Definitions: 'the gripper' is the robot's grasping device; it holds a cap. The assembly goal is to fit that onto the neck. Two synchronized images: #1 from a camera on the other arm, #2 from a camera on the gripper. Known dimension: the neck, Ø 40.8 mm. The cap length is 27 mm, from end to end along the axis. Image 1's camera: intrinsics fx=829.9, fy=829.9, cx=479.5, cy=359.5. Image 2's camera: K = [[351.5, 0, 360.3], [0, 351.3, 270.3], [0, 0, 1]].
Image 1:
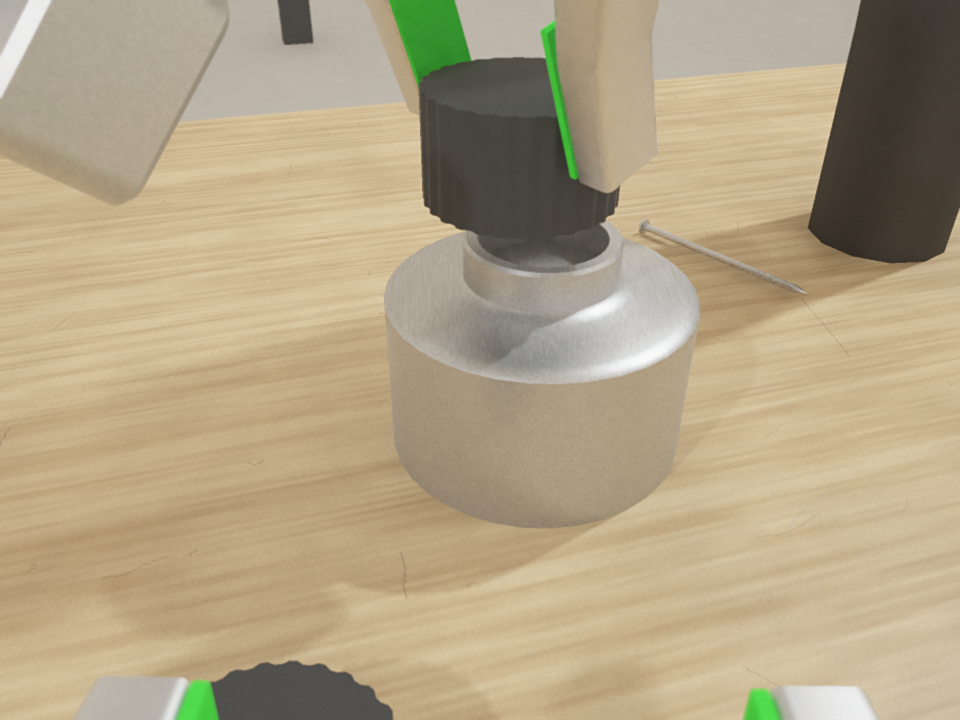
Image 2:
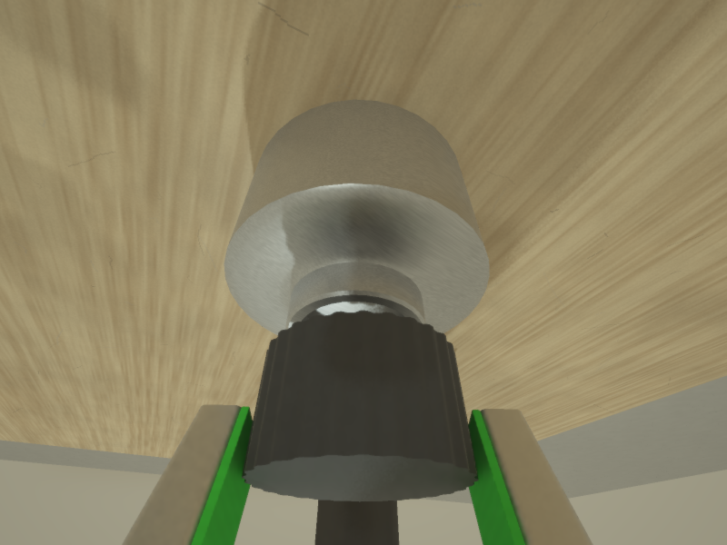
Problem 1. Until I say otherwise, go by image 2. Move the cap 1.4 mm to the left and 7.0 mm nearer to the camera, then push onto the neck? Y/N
No. That move goes the wrong way. Shift the cap 1.4 mm to the left and 7.0 mm further from the camera. Then guide it straight on.
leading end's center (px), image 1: (520, 196)
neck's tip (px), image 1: (543, 235)
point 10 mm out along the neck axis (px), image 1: (545, 198)
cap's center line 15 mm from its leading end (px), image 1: (522, 135)
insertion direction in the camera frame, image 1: [0.00, 0.82, 0.57]
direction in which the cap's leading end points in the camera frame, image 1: [0.00, 0.83, 0.56]
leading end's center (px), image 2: (360, 362)
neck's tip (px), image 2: (355, 335)
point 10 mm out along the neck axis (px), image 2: (355, 367)
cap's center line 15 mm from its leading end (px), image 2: (360, 424)
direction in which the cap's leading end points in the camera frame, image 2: [0.01, -0.76, 0.65]
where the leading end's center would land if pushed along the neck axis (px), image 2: (361, 322)
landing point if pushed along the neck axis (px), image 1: (518, 241)

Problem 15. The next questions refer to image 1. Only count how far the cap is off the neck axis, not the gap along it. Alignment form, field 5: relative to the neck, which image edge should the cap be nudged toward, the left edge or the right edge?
Right edge
